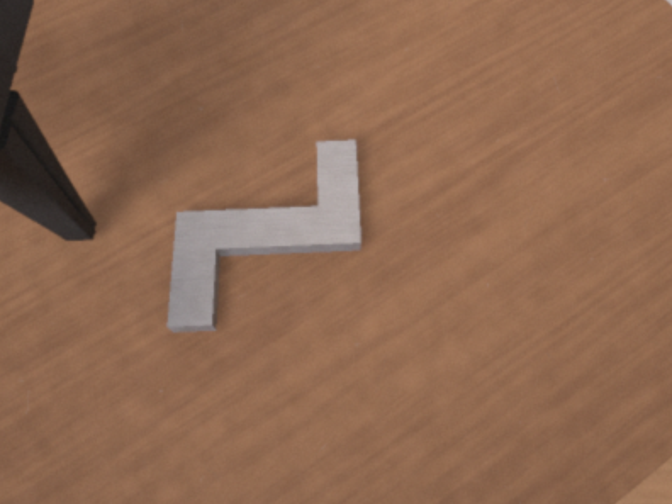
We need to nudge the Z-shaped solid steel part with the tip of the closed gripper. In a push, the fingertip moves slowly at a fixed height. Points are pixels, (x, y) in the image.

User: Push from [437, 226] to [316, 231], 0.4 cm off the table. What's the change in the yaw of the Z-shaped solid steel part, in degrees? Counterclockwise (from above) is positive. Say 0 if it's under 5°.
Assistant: 0
